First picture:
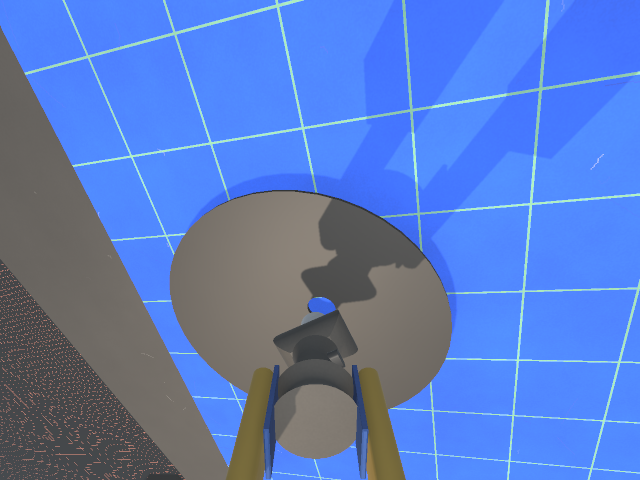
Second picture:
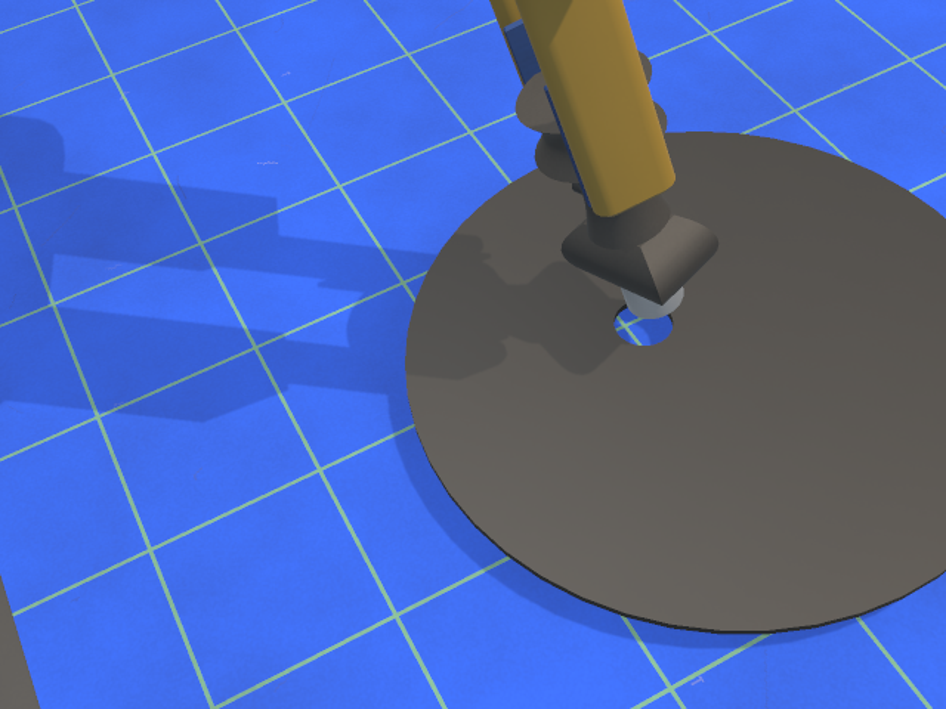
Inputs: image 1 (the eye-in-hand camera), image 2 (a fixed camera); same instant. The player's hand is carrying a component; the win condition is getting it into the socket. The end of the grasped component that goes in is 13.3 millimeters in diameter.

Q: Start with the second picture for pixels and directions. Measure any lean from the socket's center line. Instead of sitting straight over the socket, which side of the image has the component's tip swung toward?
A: Right

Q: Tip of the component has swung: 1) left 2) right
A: 2

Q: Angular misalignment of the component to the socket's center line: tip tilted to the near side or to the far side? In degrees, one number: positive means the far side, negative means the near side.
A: -5.2

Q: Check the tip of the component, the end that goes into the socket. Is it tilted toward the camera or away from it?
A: Toward the camera
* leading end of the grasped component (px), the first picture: (315, 324)
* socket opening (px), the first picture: (321, 308)
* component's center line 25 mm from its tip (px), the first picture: (315, 356)
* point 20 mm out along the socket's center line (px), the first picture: (312, 338)
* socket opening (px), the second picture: (643, 322)
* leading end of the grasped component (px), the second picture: (655, 299)
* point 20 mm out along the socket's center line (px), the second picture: (647, 266)
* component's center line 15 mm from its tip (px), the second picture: (639, 251)
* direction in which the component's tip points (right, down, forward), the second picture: [0.35, 0.66, 0.66]
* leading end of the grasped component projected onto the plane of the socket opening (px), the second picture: (653, 322)
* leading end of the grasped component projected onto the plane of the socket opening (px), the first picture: (319, 311)

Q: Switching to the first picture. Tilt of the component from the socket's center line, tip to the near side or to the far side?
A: far side

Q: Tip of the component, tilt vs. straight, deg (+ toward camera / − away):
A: -16.0°
